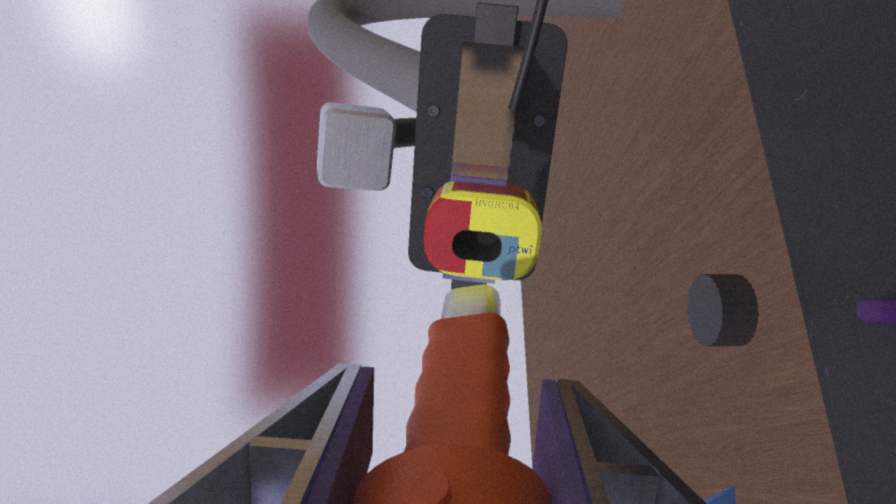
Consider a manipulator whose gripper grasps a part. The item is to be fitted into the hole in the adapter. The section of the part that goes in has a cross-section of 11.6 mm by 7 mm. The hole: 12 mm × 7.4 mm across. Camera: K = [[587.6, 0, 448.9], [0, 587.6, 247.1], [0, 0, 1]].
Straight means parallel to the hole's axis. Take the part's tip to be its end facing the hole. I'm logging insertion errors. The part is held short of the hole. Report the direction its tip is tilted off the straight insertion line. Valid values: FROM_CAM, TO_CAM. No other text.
TO_CAM
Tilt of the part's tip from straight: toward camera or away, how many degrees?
Toward, 4.8°
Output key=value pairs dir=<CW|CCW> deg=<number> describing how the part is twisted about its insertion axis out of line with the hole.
dir=CCW deg=16.0
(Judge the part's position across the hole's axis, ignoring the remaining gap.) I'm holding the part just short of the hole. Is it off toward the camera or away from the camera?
It's off away from the camera.
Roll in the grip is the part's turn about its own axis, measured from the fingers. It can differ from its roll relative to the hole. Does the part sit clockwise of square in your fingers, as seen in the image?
No
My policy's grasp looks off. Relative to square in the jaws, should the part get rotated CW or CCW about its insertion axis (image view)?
CW
